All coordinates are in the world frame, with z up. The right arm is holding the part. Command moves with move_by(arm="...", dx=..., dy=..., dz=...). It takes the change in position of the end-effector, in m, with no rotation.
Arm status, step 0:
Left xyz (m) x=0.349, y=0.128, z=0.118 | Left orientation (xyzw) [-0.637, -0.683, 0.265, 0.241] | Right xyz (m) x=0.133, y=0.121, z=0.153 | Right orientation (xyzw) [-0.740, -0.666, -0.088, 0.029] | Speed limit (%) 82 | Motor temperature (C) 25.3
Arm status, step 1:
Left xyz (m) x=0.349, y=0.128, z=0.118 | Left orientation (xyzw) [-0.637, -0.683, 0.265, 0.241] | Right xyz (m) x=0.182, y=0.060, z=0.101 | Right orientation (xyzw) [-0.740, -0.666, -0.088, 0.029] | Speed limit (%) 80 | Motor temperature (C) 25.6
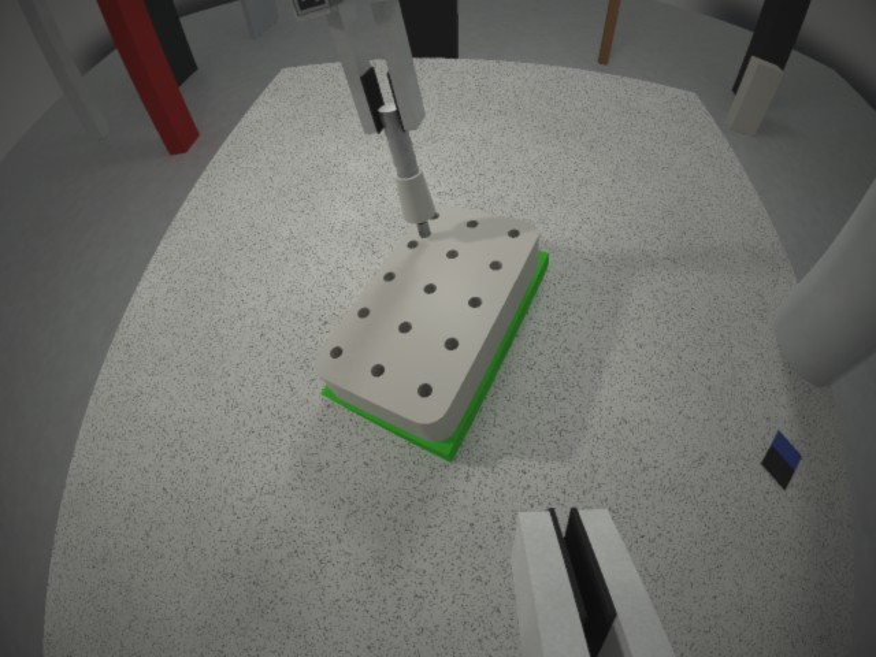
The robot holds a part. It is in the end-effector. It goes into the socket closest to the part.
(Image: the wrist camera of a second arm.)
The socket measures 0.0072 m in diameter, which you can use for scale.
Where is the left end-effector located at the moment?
x=0.349, y=0.128, z=0.118
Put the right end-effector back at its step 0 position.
move_by(arm="right", dx=-0.049, dy=0.061, dz=0.052)
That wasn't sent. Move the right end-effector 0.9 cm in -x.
move_by(arm="right", dx=-0.009, dy=0.000, dz=0.000)
